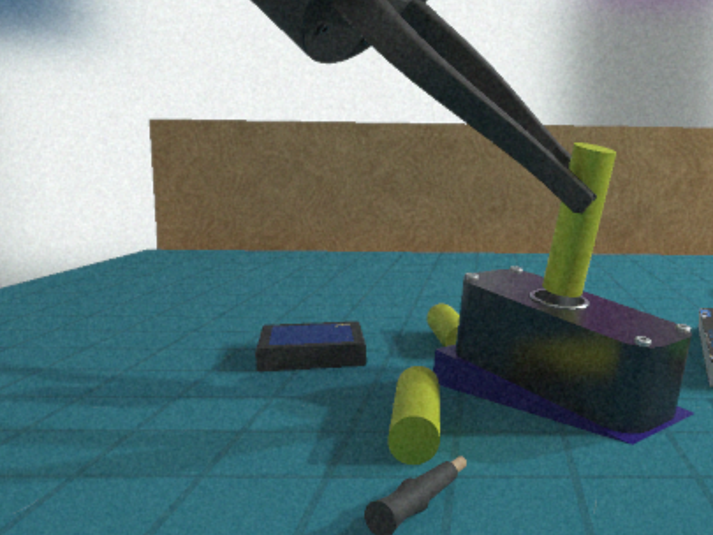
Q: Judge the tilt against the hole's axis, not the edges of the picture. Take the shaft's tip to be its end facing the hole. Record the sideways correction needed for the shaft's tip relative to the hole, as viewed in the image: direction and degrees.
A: Right, 4°
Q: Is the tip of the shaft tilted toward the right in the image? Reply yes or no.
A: no
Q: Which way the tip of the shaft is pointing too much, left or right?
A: It points too much to the left.
